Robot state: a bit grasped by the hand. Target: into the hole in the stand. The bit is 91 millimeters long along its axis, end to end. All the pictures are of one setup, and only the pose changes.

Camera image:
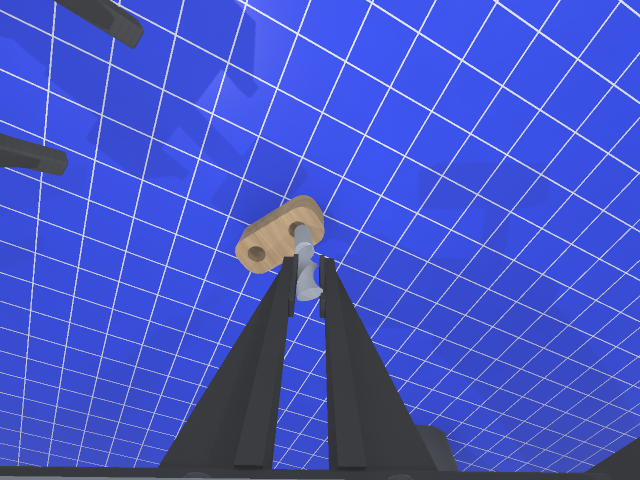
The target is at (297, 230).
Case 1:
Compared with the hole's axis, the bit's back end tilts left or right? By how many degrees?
right, 3°
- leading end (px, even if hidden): (302, 231)
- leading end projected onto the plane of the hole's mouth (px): (302, 230)

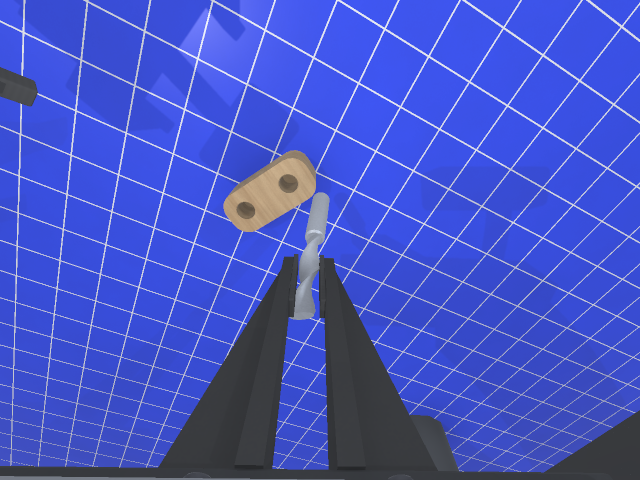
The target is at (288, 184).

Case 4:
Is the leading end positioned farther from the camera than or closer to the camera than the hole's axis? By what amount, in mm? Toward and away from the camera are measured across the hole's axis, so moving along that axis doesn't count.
farther, 4.4 mm

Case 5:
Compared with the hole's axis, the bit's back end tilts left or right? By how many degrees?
left, 4°
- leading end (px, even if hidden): (321, 198)
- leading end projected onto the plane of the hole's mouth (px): (321, 194)

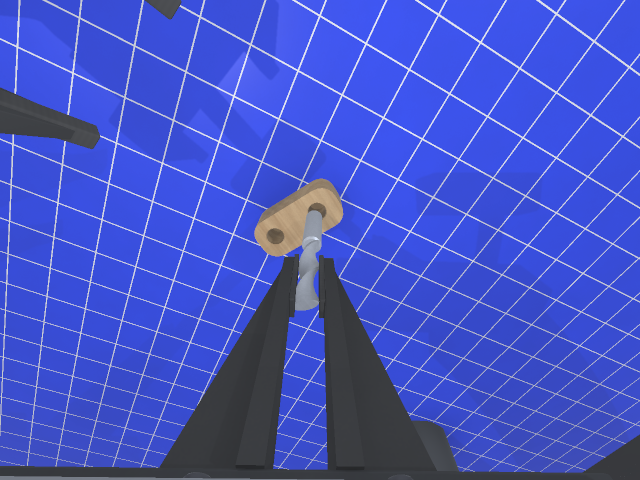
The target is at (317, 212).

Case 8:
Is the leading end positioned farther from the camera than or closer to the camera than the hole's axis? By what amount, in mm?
farther, 0.6 mm

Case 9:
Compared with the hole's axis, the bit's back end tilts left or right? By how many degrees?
left, 2°
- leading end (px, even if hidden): (314, 217)
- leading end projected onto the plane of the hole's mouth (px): (314, 212)

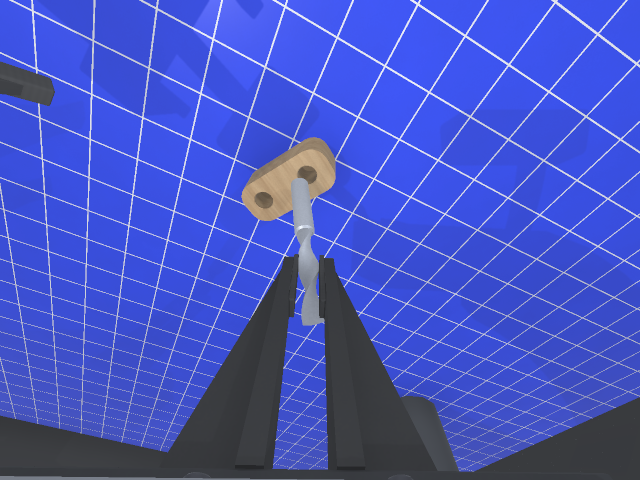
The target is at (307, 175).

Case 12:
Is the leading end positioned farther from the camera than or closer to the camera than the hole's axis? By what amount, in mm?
farther, 2.3 mm

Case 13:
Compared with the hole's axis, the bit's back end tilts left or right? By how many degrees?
right, 12°
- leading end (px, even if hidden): (299, 183)
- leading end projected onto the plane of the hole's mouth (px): (300, 177)

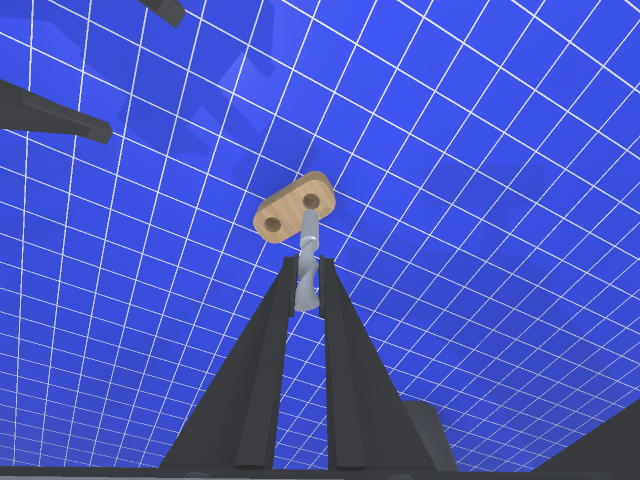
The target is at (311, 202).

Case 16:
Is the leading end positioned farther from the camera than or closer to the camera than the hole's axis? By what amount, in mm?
0.0 mm

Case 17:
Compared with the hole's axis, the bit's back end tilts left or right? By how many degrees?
0°
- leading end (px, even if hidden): (310, 216)
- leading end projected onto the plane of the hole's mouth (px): (311, 202)

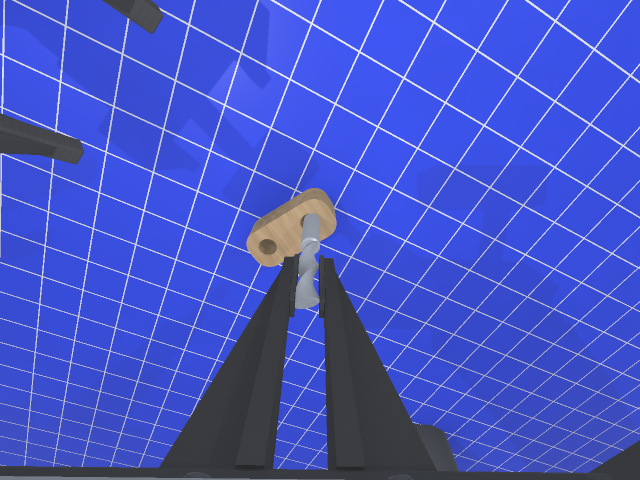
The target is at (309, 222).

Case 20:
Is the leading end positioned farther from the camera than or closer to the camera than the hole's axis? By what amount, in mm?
closer, 2.8 mm

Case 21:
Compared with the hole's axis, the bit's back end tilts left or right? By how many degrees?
0°
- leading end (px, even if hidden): (311, 220)
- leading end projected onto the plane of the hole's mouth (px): (311, 219)
